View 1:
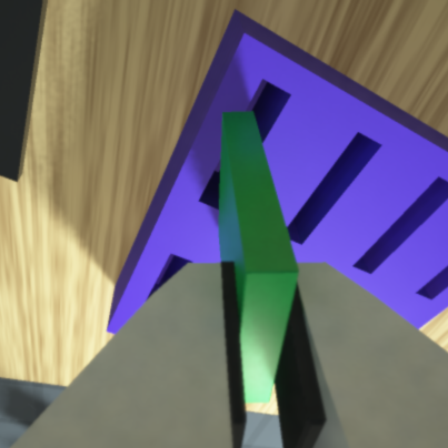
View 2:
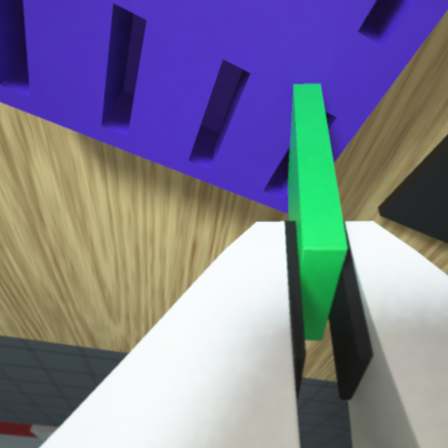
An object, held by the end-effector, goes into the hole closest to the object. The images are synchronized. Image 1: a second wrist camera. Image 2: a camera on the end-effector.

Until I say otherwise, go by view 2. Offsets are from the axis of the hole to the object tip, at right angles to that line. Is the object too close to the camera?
Yes.
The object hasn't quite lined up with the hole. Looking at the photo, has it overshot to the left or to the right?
It has overshot to the right.
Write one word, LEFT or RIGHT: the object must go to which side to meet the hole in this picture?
LEFT
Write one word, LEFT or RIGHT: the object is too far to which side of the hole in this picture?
RIGHT
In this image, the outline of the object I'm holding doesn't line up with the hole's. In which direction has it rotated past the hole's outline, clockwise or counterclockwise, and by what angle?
Counterclockwise, 26°.
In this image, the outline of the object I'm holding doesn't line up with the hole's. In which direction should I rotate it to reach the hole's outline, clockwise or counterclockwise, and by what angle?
Clockwise, 26°.
